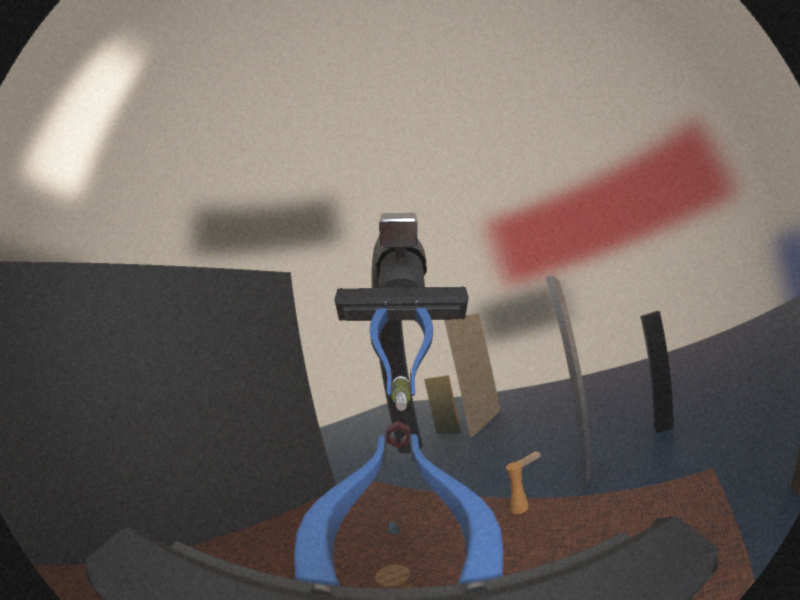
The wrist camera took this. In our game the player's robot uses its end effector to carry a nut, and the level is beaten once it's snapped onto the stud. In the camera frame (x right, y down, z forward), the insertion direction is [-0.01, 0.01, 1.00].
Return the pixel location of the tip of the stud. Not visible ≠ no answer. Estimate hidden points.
(401, 406)

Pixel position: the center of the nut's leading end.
(398, 432)

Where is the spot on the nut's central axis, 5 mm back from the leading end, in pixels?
(398, 435)

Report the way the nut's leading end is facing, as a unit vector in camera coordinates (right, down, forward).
[0.01, 0.04, 1.00]

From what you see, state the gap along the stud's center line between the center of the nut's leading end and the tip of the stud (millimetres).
51.5 mm

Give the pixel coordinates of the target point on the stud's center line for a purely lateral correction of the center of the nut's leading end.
(402, 436)

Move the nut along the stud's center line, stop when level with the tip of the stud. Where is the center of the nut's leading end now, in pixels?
(398, 402)

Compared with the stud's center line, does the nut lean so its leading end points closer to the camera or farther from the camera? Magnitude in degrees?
Can't tell exactly from this view: somewhere between 14° closer and 15° farther. A closer look or another angle would help.

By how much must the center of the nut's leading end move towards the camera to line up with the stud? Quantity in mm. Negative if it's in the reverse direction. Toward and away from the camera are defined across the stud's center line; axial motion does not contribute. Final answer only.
-3.0

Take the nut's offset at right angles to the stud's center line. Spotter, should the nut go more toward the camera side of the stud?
No

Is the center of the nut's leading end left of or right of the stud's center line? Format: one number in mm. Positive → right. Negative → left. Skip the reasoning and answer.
-2.4

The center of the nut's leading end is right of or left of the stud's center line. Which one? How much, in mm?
left, 2.4 mm

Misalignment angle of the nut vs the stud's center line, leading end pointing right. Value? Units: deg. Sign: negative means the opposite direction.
1

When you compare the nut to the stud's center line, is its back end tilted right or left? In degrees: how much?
left, 1°
